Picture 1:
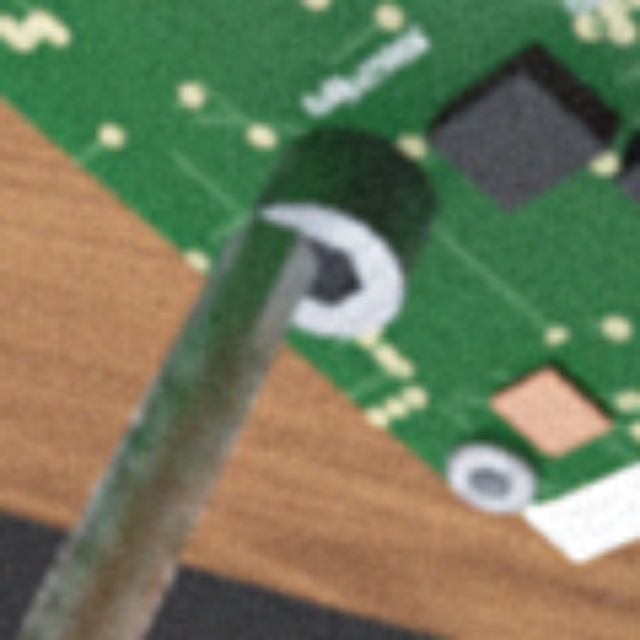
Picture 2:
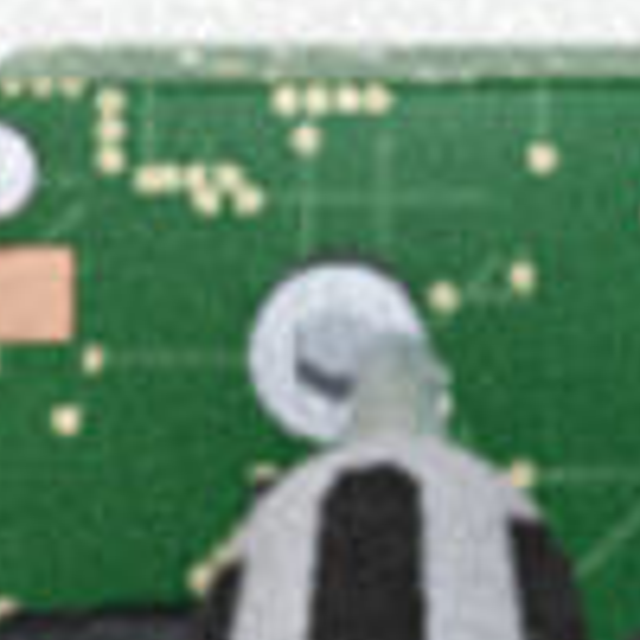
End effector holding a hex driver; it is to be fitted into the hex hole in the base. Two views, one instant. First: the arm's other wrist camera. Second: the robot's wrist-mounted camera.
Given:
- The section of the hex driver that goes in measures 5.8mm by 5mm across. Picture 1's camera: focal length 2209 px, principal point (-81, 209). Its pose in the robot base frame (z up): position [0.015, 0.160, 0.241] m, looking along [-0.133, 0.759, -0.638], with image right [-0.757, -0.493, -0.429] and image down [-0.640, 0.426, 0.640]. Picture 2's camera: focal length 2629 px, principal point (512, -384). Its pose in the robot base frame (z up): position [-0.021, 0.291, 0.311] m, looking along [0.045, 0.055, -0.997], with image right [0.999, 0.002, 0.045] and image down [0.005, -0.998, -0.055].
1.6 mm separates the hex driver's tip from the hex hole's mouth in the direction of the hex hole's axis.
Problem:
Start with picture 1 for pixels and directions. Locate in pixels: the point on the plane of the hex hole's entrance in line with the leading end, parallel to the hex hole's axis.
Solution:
(284, 229)
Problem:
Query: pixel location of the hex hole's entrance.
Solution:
(317, 271)
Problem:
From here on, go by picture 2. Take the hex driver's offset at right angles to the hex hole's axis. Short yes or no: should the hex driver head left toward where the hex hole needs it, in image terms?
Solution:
Yes
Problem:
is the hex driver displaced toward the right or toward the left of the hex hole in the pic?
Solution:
toward the right
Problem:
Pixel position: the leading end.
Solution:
(394, 373)
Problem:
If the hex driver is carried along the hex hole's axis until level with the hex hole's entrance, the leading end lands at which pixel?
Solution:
(394, 367)
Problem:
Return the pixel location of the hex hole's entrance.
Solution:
(337, 353)
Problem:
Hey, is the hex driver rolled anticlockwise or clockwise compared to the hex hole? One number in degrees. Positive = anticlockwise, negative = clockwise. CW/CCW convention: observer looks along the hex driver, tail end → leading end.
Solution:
0
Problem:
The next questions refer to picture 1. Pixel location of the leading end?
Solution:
(275, 246)
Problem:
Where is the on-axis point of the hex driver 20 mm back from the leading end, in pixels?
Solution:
(158, 480)
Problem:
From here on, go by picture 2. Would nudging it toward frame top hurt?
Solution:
No
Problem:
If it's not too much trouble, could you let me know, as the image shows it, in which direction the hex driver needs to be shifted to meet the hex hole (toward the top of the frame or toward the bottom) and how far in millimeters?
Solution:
Toward the top of the frame, 1 mm
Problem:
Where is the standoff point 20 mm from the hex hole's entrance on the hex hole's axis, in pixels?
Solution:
(329, 436)
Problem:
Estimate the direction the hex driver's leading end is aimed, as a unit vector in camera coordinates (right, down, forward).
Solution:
[-0.04, 0.05, 1.00]
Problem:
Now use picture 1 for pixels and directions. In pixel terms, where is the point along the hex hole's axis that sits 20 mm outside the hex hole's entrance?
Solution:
(206, 504)
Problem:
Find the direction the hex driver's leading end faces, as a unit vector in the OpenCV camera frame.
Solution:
[0.43, -0.64, 0.64]
